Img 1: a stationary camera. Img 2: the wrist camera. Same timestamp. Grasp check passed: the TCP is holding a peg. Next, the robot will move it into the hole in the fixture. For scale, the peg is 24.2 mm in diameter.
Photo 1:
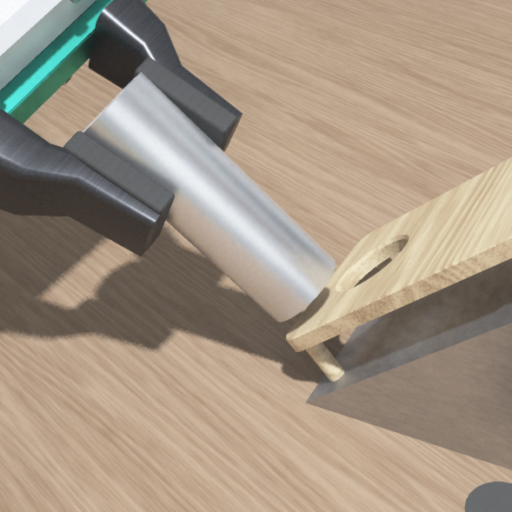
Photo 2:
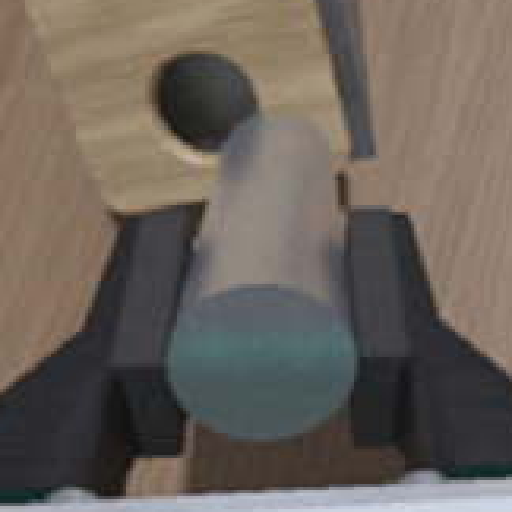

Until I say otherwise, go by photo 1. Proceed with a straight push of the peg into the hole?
No. Swing the peg's tail end 8° right and 6° away from the camera, pivoting on its leading end. Shift the peg 20.0 mm right and 2.6 mm away from the camera. Then guide it straight in.
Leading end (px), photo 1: (304, 289)
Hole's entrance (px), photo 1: (371, 262)
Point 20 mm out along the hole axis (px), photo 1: (330, 208)
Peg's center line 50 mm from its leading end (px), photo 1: (175, 167)
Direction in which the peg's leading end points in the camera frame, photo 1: [0.68, 0.66, 0.32]
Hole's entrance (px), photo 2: (202, 109)
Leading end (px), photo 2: (277, 165)
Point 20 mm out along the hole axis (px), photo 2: (173, 138)
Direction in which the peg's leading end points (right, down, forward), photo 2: [-0.10, -0.40, 0.91]
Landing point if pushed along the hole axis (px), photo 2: (283, 154)
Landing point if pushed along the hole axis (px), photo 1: (318, 306)
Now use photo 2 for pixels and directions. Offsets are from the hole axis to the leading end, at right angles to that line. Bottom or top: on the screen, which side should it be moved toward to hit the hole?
top
